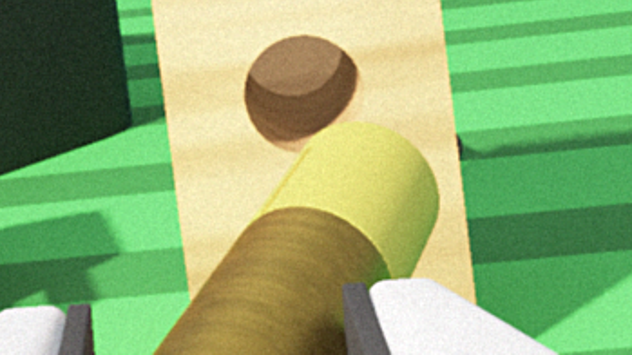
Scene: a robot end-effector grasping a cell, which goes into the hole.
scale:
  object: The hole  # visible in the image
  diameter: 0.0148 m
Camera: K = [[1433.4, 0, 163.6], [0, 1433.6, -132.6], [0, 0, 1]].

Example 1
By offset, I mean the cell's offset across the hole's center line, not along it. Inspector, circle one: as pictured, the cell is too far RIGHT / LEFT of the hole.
Right
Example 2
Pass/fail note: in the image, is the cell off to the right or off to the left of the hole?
Off to the right
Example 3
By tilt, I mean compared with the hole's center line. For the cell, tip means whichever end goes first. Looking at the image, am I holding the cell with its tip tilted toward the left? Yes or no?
No
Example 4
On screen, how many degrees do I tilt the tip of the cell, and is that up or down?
9°, down
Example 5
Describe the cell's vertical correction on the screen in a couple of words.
Move it up
